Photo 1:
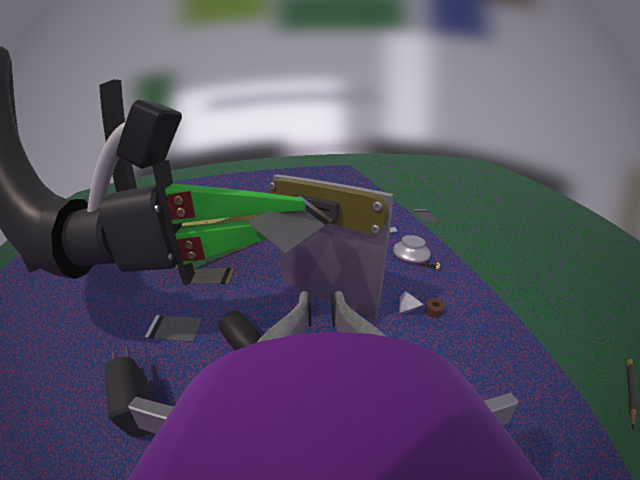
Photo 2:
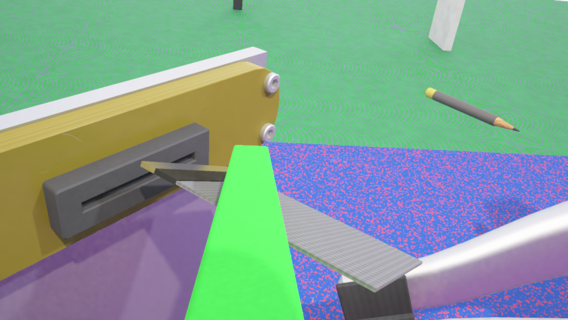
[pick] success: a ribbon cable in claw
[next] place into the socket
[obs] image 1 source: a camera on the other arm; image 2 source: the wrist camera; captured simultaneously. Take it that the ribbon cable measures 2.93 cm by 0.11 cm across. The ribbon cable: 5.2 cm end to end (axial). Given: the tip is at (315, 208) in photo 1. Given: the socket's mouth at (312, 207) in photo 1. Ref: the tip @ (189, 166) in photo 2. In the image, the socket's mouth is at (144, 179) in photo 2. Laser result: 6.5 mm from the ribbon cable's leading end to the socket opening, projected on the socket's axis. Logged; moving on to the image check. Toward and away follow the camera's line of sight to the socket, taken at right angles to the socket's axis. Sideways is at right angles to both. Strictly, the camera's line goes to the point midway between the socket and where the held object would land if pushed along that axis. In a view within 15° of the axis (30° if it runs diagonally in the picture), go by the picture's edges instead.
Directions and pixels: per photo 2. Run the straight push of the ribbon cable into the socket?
Not yet. Swing the ribbon cable's rear end 3° toward the bottom of the picture, pivoting on its tip. Roll it 26° counterclockwise, as seen from its rear end. Shift the ribbon cable 7.7 mm toward the bottom of the picture and 2.9 mm to the near side. Then guide it straight in.
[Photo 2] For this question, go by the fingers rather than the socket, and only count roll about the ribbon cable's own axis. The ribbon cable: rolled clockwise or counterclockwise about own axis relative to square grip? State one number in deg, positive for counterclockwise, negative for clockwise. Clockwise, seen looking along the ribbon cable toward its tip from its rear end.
-27
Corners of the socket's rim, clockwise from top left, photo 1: (296, 202), (330, 210), (330, 213), (296, 205)
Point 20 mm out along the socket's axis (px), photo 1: (295, 216)
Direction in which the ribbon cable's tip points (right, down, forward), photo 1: [0.52, -0.42, 0.74]
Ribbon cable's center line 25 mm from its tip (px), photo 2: (278, 211)
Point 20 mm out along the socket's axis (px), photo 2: (206, 219)
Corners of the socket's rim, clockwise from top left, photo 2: (82, 203), (195, 152), (195, 160), (83, 212)
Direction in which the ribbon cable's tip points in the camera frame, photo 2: [-0.80, -0.36, 0.47]
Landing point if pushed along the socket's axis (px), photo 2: (170, 155)
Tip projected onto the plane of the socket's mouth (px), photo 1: (320, 205)
